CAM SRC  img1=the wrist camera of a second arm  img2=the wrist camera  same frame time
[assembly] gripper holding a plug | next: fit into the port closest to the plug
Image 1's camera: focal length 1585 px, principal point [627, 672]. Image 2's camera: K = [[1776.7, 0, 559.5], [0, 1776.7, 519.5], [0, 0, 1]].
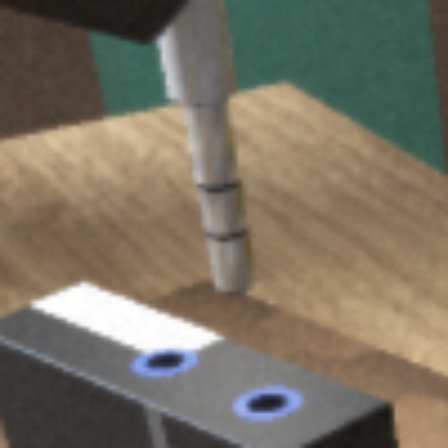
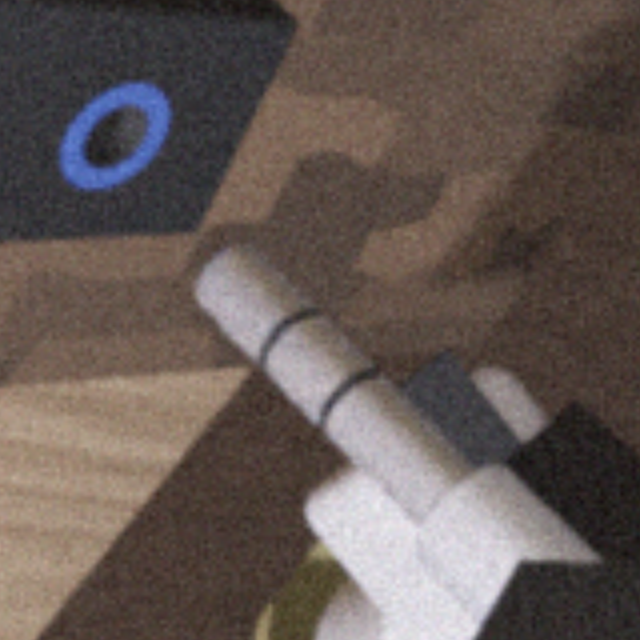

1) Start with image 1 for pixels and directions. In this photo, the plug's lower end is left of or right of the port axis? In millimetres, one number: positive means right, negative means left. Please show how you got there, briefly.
Tip at [237, 289], port at [267, 403]
Gap along the axis ≈ 18.6 mm
Pushed straight in, it lands at [257, 397]
Its miss has a component of 8.7 px left
Scale that way ≈ 6.27 px/mm
Offset = 8.7 / 6.27 = 1.4 mm
Final answer: -1.4

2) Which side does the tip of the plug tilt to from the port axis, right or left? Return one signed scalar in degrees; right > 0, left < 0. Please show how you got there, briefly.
Tip at [237, 289]
30 mm back along its center line: [203, 93]
If it were straight, that would be at [200, 93]
The difference has a component of 3.4 px right
At about 7.05 px/mm, that's 3.4 / 7.05 = 0.5 mm
Its rear end leans asin(0.5 / 30) = 1° that way, so its tip points left
Final answer: -1

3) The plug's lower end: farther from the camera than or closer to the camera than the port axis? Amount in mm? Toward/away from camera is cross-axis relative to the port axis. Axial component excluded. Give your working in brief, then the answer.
Image 1: tip at [237, 289], port at [267, 403]
Image 2: tip at [221, 269], port at [116, 137]
Let g be the gap along the axis, d the offset away from image 1's camera, and s the offset to the right in image 1
s ≈ -1.4 mm
In image 1 it looks 18.0 mm out along the axis: 0.9 g + 0.44 d = 18.0
In image 2 it looks 13.1 mm out along the axis: 0.8 g - 0.6 d + 0.03 s = 13.1
Solving: g = 18.6 mm, d = 2.9 mm
Final answer: Farther, 2.9 mm
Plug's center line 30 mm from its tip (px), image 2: [462, 513]
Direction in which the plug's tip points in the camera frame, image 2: [-0.67, -0.67, 0.32]
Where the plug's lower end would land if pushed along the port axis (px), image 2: [90, 131]
